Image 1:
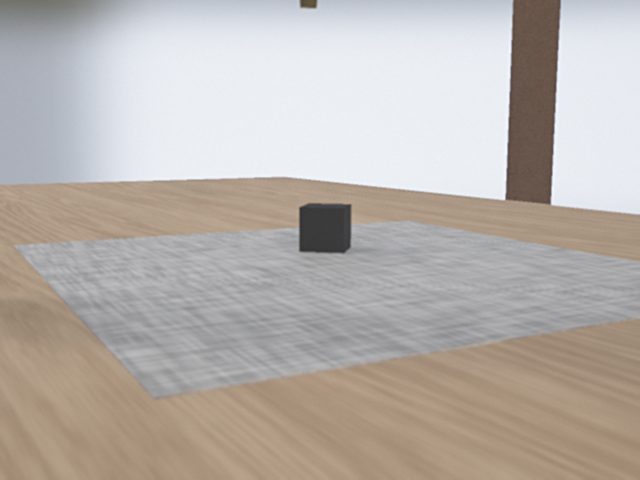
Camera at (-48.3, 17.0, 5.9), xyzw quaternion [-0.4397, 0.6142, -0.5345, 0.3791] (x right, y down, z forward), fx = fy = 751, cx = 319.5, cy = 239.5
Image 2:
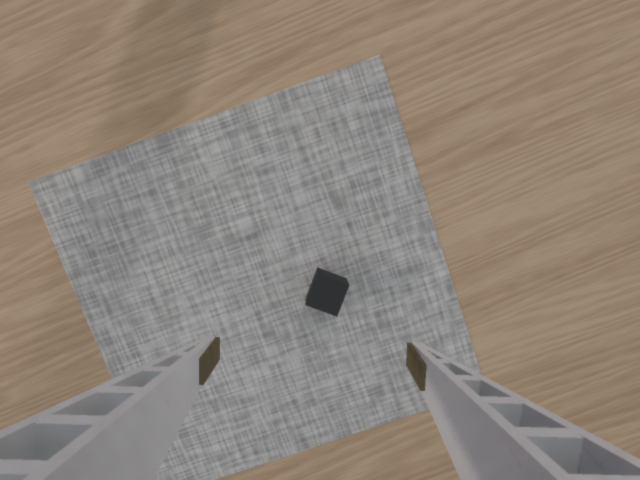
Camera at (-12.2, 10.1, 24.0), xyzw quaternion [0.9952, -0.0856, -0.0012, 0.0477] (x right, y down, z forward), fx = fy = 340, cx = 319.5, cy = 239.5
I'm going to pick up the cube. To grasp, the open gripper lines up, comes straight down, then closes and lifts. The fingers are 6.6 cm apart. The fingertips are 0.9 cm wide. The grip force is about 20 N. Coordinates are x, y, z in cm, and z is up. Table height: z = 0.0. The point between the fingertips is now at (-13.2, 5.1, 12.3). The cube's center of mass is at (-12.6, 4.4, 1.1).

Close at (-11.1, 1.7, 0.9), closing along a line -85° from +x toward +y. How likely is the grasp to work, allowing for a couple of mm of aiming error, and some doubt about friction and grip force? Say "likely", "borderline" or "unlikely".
unlikely
